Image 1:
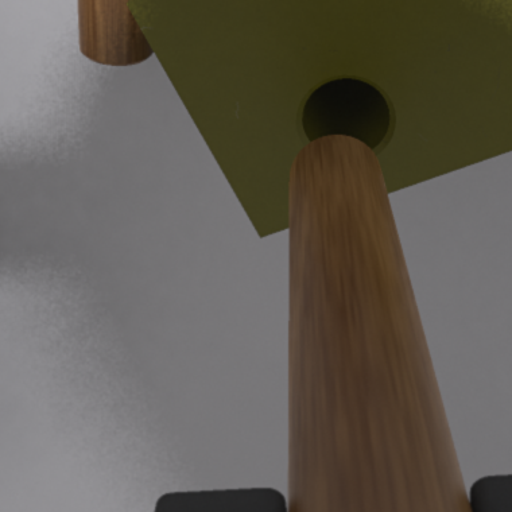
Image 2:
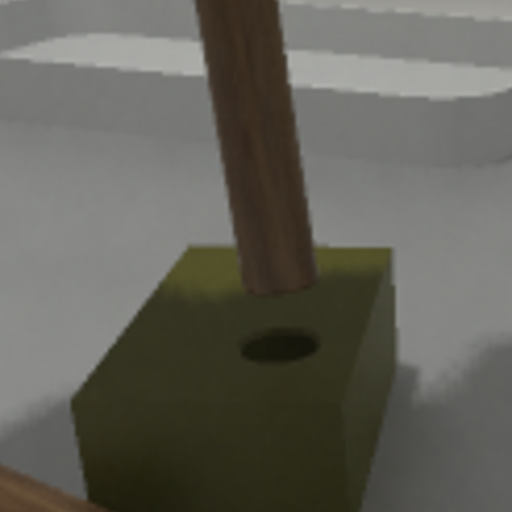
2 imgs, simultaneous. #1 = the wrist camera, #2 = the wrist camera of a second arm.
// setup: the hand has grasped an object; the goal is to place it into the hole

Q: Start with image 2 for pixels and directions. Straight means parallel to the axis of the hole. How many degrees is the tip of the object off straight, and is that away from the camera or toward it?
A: 8°, toward the camera
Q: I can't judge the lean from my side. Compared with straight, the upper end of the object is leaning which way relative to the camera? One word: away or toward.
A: away
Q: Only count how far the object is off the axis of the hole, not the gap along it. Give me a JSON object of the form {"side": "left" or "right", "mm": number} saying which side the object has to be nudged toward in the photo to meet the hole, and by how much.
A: {"side": "left", "mm": 1}
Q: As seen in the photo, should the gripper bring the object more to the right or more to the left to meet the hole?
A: It should bring it more to the left.
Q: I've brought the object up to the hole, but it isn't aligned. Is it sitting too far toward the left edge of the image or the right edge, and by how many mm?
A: The right edge, 1 mm
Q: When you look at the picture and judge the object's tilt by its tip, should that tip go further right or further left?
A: The tip should go further left.
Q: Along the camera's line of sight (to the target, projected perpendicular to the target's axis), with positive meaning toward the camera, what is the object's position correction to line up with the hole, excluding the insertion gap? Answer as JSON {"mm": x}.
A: {"mm": -2}
